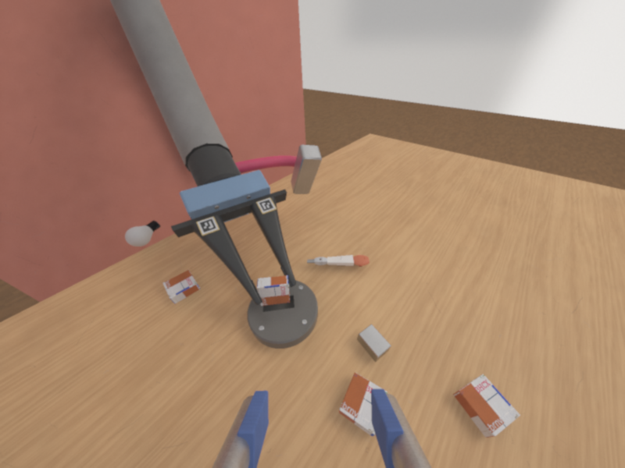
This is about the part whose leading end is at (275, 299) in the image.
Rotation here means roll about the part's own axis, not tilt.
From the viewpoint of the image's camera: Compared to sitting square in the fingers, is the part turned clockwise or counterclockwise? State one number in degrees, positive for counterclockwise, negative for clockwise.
-24

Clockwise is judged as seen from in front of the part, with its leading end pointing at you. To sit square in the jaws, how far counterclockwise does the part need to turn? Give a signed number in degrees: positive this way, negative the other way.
-24

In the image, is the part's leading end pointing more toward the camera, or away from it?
Away
